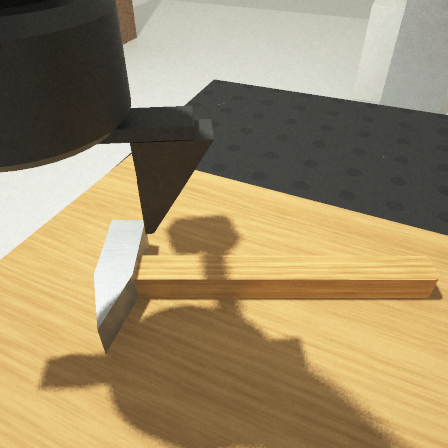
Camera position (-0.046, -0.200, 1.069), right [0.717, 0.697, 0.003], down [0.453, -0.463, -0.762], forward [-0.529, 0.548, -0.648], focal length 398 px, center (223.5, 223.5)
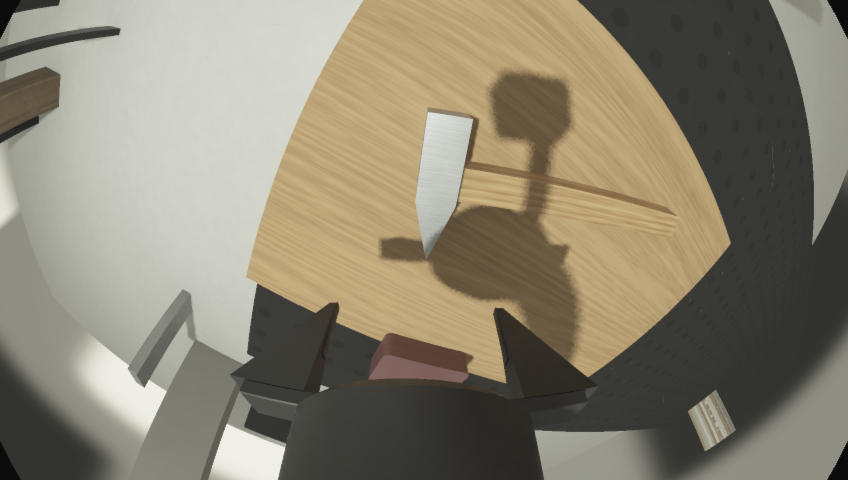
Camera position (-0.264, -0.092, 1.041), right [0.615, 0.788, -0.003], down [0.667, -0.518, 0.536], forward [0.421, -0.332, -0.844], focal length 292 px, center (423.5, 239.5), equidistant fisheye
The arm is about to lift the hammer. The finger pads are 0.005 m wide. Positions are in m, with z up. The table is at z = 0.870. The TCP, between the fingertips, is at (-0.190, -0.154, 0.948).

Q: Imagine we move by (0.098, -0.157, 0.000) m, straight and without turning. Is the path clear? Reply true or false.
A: true
